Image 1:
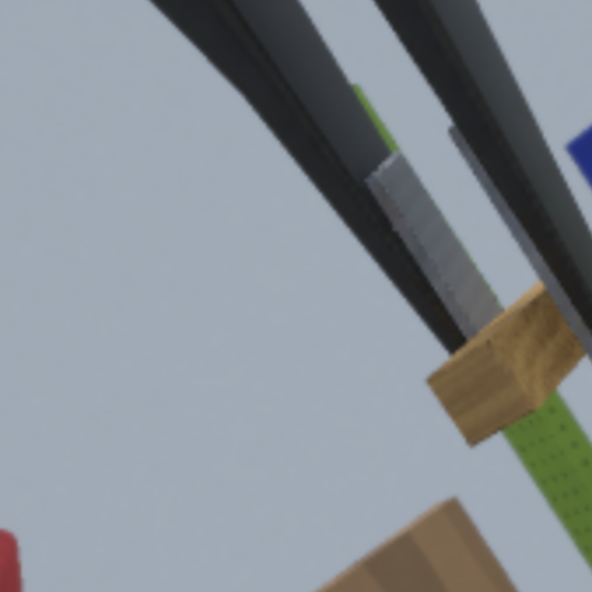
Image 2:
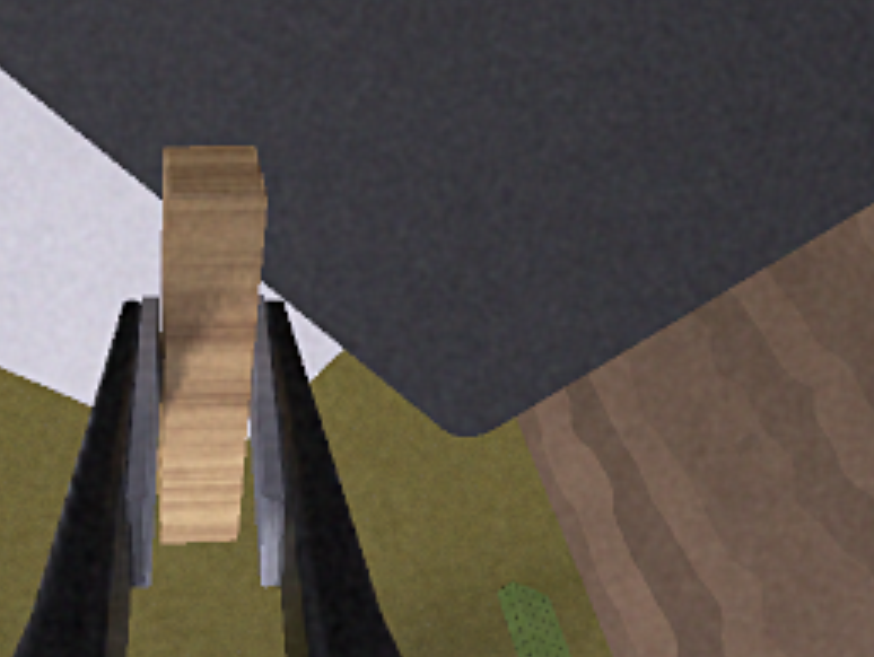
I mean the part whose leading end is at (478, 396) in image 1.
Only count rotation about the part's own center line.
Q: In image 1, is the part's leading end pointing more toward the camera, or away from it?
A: toward
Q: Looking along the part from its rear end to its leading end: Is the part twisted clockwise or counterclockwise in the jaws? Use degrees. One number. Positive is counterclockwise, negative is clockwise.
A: -4.4
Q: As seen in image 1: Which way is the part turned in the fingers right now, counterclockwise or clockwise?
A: counterclockwise
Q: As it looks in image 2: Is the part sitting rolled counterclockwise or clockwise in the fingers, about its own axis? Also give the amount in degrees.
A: 4.4° counterclockwise
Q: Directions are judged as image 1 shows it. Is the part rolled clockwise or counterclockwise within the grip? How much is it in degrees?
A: 4.4° counterclockwise
